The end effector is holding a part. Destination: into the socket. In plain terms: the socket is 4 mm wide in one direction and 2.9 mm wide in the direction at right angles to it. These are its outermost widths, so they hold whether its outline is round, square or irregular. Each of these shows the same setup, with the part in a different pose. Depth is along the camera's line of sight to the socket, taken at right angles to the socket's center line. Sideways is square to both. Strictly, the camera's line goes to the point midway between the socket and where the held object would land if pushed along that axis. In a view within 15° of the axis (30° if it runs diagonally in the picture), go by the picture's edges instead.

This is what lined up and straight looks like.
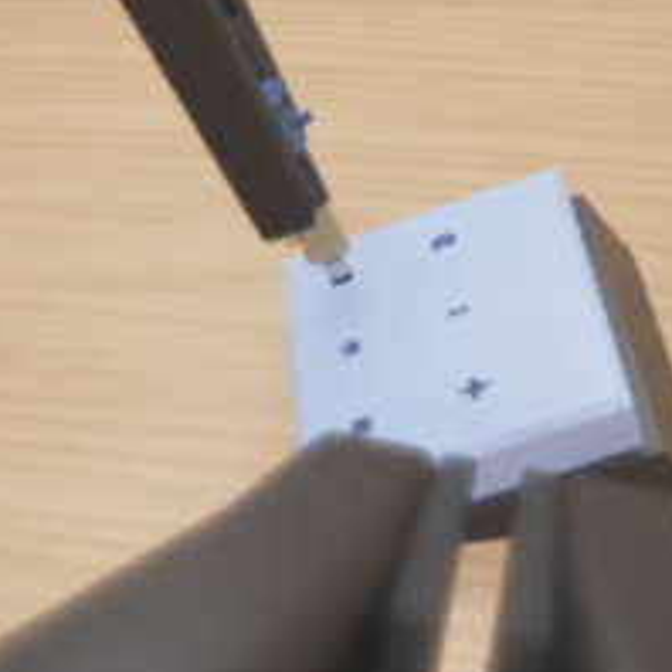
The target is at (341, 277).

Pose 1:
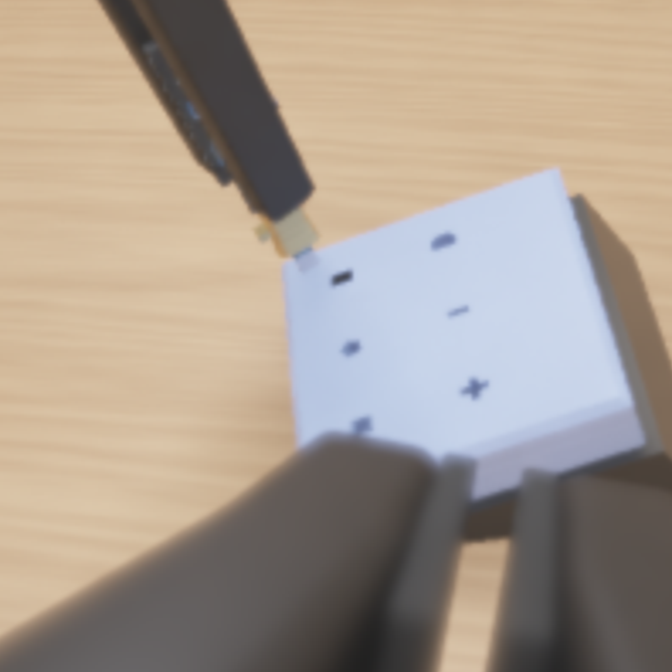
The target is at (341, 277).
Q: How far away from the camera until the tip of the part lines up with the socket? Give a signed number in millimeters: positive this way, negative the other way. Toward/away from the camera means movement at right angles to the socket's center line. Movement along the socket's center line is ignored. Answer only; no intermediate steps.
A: -5.9
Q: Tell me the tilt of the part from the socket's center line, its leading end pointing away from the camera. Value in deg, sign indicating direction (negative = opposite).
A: -1.1
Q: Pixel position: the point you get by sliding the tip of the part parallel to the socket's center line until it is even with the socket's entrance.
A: (311, 268)

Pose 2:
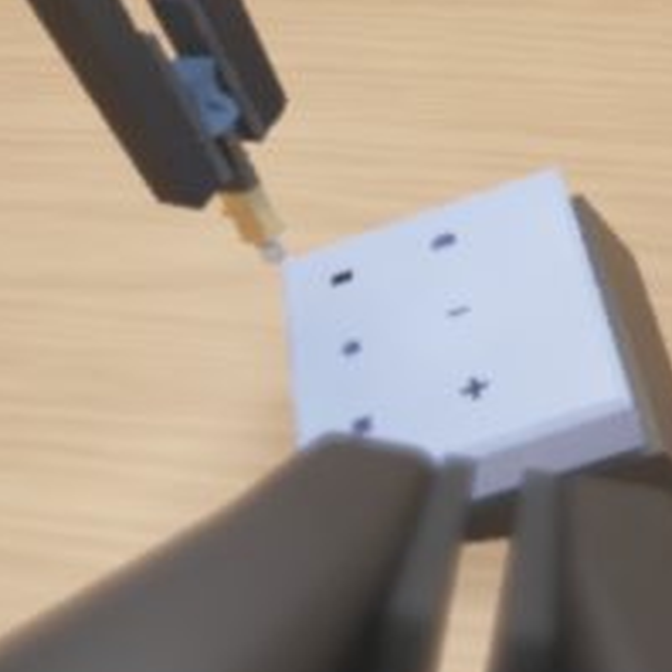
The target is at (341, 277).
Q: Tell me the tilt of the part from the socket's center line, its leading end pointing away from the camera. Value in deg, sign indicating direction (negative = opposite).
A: -6.9
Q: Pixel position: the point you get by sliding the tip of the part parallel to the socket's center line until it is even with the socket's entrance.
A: (293, 290)

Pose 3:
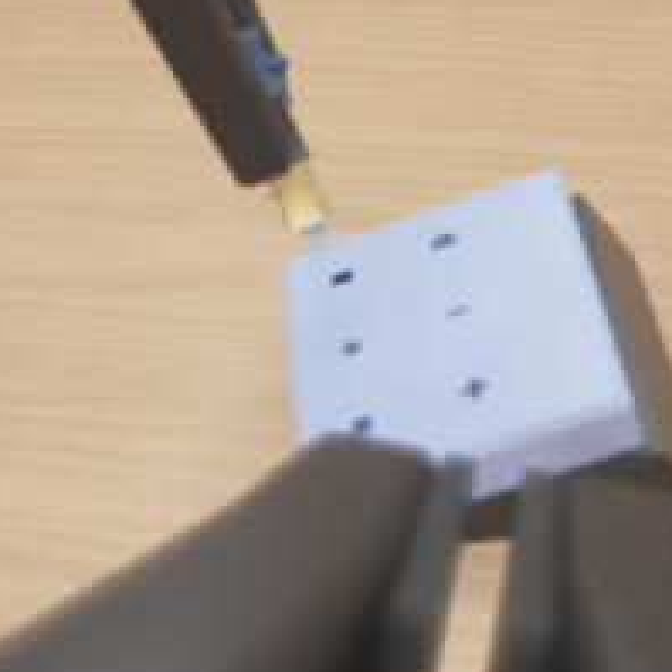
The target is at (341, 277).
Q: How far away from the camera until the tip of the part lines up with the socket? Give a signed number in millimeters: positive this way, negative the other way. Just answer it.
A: 1.1
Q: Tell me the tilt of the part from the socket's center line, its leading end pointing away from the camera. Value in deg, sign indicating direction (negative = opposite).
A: -17.0
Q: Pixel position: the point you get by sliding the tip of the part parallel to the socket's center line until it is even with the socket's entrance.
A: (341, 282)
